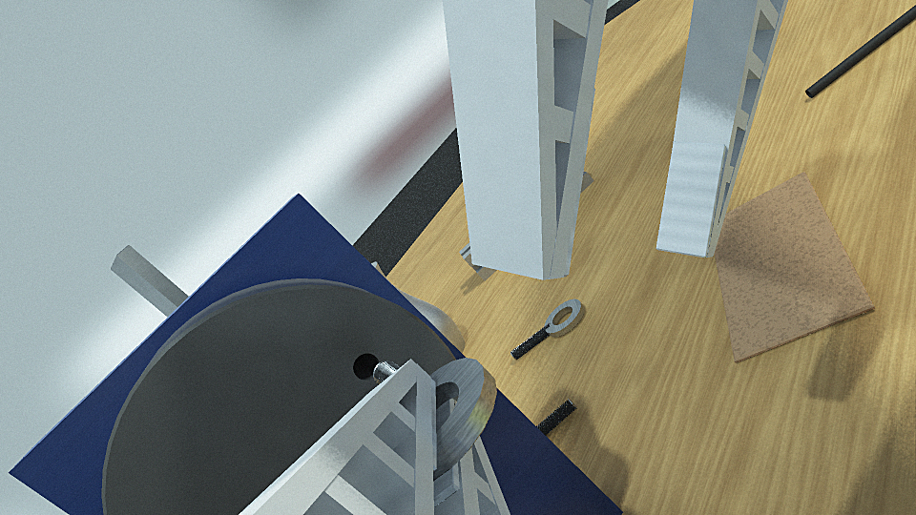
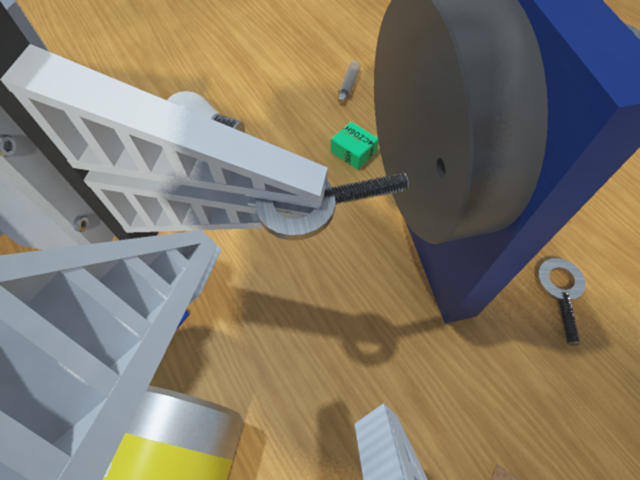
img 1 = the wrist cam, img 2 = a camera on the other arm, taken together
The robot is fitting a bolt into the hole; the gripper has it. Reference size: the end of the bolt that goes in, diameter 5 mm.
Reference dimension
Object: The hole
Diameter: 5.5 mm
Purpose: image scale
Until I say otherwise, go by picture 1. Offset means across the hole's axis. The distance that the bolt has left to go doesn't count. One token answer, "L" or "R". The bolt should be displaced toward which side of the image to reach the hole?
L

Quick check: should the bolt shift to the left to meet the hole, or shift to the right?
It should shift to the left.

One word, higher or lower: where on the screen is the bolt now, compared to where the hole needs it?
higher

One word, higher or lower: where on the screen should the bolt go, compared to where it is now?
lower
